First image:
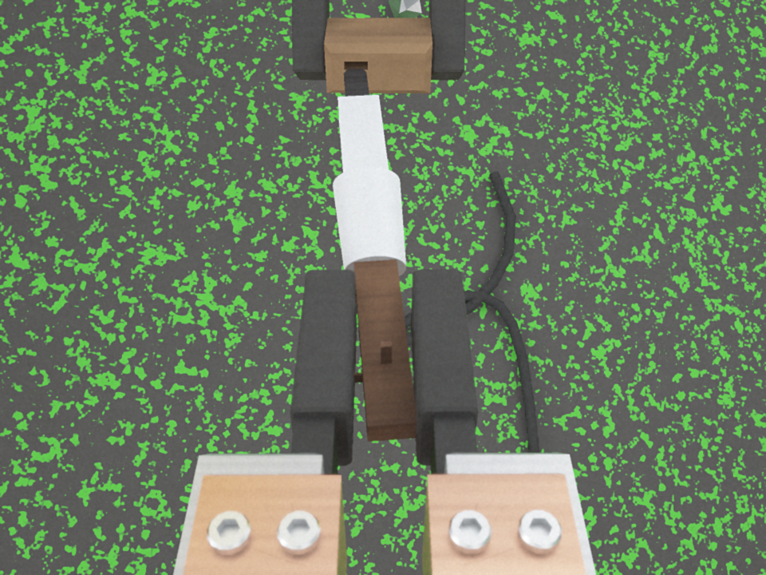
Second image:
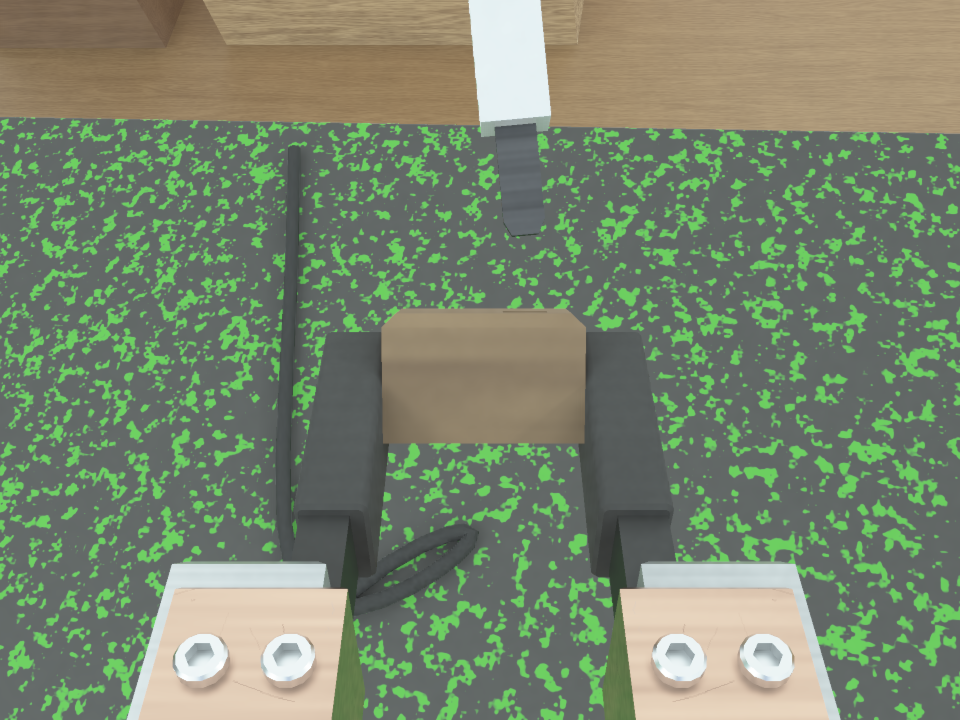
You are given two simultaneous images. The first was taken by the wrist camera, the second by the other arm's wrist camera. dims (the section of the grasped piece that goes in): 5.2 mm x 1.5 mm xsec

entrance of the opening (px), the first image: [355, 65]
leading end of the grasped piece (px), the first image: [354, 70]
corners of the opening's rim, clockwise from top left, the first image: [343, 61], [367, 61], [368, 69], [344, 69]
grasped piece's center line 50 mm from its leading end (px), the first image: [371, 231]
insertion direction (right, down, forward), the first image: [0.00, -0.68, 0.74]
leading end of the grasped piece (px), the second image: [525, 235]
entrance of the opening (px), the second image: [524, 311]
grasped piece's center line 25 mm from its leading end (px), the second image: [506, 39]
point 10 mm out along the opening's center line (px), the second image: [525, 234]
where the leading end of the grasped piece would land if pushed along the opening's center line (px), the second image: [524, 313]
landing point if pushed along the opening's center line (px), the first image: [356, 51]
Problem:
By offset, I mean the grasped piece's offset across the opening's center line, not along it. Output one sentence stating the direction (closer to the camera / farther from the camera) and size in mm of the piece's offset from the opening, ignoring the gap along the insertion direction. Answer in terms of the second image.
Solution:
The piece is 4 mm closer to the camera.
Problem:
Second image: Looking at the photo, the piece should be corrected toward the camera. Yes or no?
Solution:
No
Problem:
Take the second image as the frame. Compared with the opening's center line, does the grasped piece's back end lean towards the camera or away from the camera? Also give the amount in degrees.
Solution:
away, 9 degrees
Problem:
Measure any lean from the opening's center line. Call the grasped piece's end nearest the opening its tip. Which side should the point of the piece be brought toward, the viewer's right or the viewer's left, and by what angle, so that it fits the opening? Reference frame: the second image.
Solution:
The viewer's left, 6°
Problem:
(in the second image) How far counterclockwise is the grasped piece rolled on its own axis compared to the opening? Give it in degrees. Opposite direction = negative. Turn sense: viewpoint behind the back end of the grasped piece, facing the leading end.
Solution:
0
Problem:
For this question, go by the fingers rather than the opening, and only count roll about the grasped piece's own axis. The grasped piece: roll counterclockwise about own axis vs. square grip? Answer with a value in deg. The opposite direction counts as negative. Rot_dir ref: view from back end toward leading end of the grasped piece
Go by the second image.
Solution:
0
